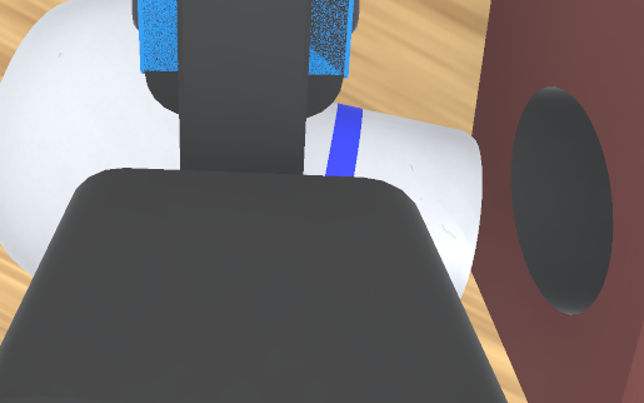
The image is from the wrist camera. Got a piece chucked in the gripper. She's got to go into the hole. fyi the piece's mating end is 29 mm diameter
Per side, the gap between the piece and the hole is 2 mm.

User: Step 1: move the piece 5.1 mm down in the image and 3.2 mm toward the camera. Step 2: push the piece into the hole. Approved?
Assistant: Not yet. That move goes the wrong way. Swing the piece's tail end 10 degrees down in the image and 4 degrees toward the camera, pivoting on its tip. Shift the piece 5.1 mm up in the image and 3.2 mm toward the camera. Then push it straight in.
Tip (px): [456, 222]
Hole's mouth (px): [552, 195]
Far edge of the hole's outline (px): [511, 194]
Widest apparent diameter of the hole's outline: 228 px
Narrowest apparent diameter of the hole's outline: 99 px

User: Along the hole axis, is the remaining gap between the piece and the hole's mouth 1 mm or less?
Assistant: No
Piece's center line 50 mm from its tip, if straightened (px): [149, 197]
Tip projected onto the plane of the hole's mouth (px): [546, 229]
